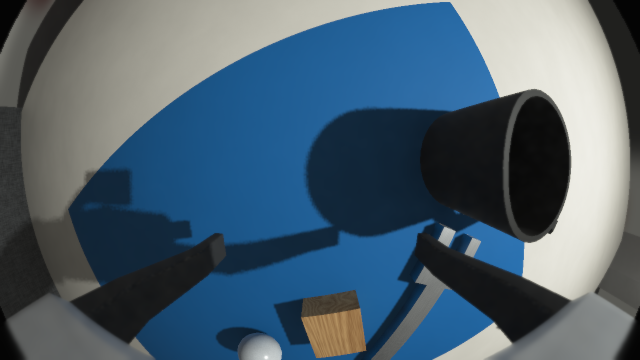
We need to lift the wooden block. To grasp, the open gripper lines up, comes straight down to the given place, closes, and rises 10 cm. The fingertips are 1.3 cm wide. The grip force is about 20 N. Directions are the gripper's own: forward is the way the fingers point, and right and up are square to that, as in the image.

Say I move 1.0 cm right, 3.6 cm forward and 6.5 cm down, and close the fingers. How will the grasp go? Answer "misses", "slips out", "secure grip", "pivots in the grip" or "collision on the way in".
secure grip

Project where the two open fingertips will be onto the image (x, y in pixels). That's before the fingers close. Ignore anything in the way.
[268, 301] and [396, 298]

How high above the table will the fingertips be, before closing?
0.8 cm
